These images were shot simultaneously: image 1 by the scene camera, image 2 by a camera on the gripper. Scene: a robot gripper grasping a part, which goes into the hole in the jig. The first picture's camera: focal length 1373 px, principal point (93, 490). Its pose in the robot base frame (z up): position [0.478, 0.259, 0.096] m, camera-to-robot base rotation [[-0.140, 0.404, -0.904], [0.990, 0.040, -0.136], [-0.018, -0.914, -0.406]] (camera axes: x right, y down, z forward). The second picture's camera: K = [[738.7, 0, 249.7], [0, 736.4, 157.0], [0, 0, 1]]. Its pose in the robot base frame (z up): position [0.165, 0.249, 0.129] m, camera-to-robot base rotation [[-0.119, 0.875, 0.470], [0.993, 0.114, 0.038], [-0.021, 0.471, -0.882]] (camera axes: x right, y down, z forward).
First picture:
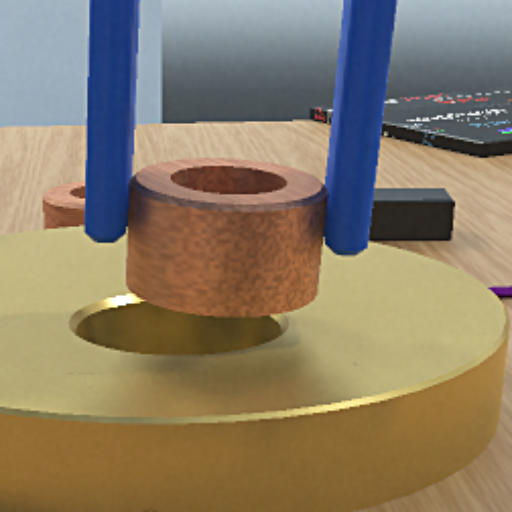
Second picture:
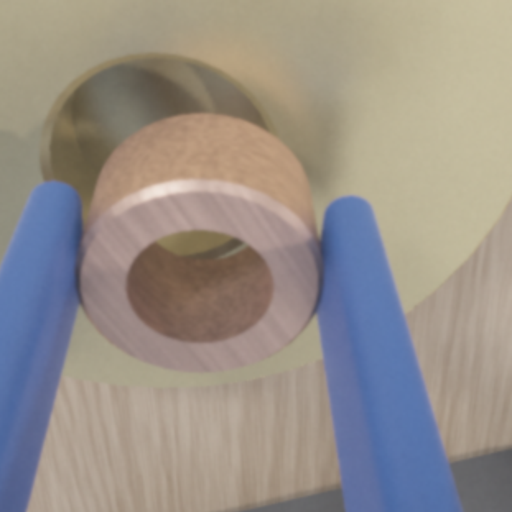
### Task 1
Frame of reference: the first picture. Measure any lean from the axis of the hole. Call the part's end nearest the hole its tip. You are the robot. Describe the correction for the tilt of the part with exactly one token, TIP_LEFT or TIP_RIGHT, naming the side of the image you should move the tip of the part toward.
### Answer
TIP_RIGHT

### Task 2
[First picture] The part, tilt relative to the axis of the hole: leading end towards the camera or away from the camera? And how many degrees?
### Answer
3 degrees away

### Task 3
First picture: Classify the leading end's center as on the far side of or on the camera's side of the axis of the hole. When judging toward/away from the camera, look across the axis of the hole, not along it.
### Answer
camera's side

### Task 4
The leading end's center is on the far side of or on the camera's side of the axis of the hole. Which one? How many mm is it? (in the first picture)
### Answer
2.9 mm to the camera's side

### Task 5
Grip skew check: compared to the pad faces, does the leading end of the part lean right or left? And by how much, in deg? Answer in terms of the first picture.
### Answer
0 degrees
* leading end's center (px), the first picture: (221, 285)
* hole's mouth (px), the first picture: (178, 321)
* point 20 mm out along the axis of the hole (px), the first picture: (179, 216)
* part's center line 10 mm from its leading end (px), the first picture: (224, 232)
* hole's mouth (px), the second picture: (161, 168)
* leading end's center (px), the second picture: (203, 209)
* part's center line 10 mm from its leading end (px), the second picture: (202, 247)
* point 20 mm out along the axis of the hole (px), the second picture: (144, 233)
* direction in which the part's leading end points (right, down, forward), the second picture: [-0.03, -0.51, 0.86]
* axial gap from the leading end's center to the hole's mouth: 7.8 mm
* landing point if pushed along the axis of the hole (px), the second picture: (207, 185)
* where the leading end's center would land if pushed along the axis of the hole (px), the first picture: (220, 325)

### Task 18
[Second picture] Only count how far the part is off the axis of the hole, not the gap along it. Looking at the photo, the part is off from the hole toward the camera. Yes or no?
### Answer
No

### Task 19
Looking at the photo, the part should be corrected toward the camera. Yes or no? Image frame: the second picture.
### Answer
Yes
